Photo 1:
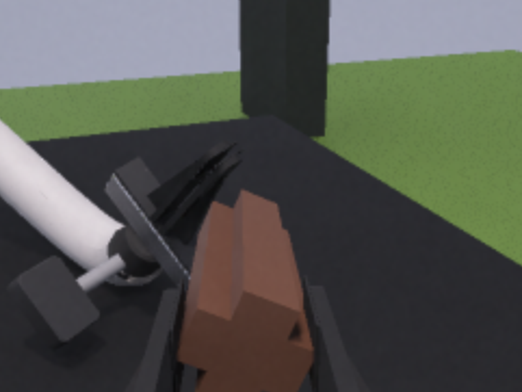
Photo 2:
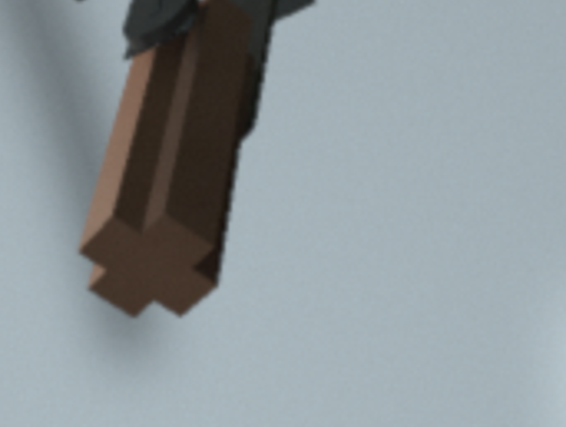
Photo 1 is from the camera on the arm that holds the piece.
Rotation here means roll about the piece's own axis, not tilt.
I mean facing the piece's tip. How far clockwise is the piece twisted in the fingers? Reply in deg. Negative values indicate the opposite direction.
-24

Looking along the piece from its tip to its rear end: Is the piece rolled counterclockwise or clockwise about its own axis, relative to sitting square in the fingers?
Counterclockwise

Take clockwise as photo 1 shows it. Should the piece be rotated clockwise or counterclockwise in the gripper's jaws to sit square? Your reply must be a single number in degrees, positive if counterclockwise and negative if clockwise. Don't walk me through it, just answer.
24

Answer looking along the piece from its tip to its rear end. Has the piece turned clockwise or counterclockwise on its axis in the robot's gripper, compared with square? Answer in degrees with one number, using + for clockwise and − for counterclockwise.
-24
